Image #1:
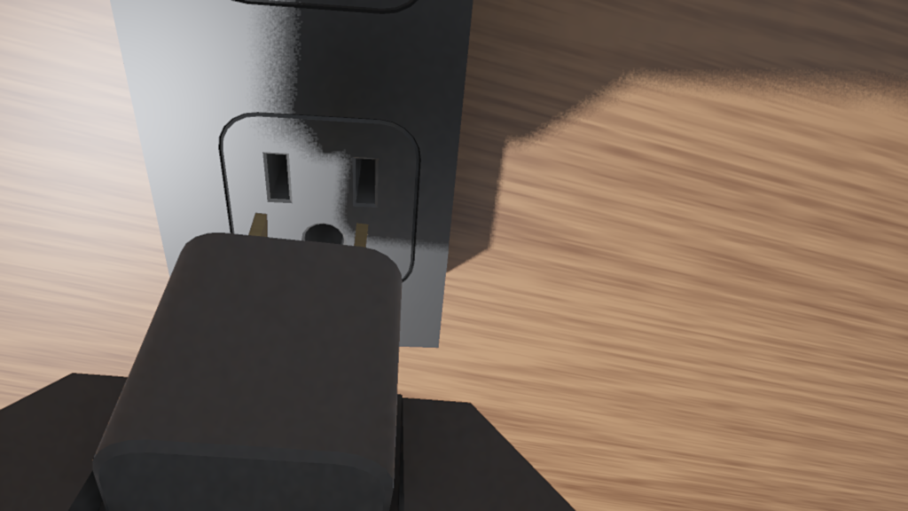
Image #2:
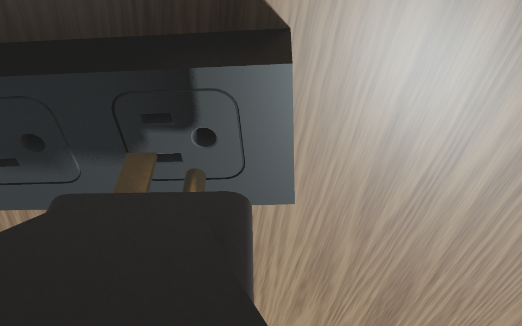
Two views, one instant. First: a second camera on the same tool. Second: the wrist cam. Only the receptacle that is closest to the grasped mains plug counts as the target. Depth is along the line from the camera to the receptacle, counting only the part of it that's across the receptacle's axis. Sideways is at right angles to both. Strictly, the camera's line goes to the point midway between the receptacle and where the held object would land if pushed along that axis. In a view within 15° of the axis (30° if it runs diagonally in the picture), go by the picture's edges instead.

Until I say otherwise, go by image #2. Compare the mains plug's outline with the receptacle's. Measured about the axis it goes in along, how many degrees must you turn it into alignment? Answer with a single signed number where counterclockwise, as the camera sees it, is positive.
+4 degrees
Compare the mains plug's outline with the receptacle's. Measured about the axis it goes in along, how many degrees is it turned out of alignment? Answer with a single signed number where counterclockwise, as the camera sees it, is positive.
-4 degrees
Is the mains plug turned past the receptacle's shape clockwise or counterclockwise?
clockwise
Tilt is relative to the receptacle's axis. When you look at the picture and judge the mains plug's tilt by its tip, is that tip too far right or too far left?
The tip is too far left.
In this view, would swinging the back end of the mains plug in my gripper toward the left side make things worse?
No
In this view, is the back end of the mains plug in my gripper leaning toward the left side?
No
